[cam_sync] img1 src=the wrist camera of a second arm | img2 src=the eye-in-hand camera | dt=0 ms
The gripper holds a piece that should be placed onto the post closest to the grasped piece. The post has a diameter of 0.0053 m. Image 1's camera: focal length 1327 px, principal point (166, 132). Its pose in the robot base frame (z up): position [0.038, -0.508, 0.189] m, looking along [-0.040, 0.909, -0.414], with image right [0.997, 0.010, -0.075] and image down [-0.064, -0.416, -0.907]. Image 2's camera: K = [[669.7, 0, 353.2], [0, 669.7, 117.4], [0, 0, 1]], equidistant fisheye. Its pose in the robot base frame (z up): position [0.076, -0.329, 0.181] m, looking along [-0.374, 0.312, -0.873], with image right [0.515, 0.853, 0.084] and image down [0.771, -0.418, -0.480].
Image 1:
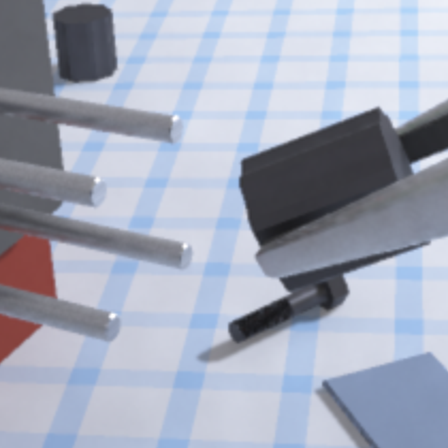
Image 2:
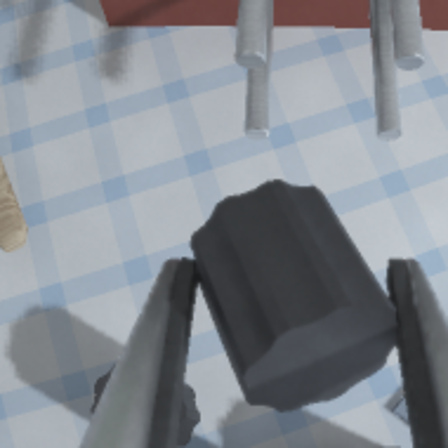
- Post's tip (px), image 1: (99, 193)
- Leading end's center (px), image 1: (267, 225)
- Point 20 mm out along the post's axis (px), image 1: (201, 213)
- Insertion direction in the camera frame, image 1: [-0.87, -0.15, 0.48]
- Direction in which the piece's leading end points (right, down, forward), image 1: [-0.89, 0.36, 0.27]
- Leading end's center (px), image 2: (261, 236)
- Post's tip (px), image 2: (250, 61)
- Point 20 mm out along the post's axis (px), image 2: (245, 168)
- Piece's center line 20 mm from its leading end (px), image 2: (313, 339)
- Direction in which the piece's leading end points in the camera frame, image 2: [-0.43, -0.57, 0.70]
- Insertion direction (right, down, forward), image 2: [-0.04, -0.88, 0.48]
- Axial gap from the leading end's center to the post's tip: 30.6 mm
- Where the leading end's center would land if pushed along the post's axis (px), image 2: (266, 65)
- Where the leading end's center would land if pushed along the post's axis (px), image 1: (108, 194)
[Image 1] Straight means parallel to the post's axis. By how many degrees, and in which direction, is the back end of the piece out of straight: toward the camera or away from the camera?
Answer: 8°, away from the camera
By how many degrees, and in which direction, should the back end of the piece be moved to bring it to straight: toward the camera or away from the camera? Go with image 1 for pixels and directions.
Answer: 8°, toward the camera
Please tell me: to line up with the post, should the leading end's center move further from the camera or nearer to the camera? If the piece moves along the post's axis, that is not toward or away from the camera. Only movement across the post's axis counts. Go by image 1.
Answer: Nearer
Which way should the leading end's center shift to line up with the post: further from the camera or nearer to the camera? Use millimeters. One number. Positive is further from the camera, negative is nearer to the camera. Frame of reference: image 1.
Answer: -3.1
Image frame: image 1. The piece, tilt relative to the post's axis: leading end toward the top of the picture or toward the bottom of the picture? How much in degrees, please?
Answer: Down, 31°
